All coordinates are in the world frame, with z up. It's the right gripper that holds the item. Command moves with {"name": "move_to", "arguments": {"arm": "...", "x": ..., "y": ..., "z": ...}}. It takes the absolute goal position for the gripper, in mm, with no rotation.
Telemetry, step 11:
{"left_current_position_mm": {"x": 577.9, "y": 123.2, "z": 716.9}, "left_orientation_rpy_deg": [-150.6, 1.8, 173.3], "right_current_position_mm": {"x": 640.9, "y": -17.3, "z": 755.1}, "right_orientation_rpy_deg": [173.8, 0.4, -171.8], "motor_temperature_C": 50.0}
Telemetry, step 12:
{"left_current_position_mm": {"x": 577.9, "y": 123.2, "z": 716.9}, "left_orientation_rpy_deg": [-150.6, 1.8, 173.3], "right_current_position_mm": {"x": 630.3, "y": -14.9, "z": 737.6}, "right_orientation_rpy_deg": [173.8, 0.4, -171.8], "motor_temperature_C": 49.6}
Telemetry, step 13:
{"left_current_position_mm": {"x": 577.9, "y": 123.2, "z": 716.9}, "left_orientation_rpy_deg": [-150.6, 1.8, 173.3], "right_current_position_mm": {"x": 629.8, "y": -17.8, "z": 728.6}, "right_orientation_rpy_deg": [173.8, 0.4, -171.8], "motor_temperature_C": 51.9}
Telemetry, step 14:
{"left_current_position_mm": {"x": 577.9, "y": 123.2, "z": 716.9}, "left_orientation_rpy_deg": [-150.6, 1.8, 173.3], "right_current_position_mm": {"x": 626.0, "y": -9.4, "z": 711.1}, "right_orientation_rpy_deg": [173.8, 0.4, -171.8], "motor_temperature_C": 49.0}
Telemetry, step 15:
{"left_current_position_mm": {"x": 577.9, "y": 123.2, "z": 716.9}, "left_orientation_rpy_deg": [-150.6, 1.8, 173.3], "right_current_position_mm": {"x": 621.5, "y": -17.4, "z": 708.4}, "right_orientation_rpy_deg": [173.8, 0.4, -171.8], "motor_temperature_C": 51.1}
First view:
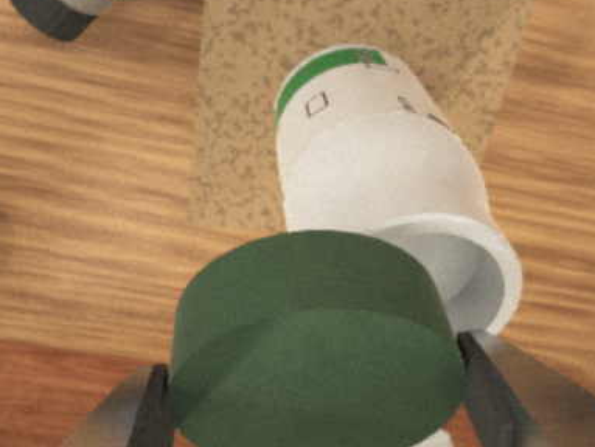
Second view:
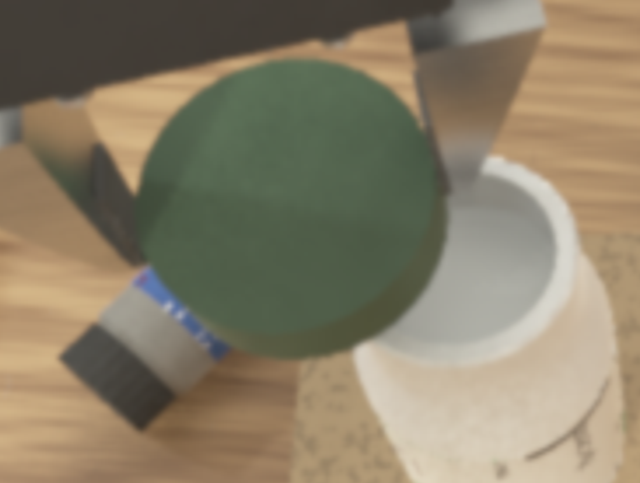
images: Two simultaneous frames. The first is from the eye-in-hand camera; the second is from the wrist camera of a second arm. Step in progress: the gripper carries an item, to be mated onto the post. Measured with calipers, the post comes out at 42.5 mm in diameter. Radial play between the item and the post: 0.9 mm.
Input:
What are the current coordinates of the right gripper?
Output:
{"x": 621.5, "y": -17.4, "z": 708.4}

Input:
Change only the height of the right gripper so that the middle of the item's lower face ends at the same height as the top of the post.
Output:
{"name": "move_to", "arguments": {"arm": "right", "x": 621.5, "y": -17.4, "z": 699.2}}

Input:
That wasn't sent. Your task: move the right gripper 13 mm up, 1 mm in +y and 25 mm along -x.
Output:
{"name": "move_to", "arguments": {"arm": "right", "x": 596.5, "y": -16.4, "z": 721.4}}
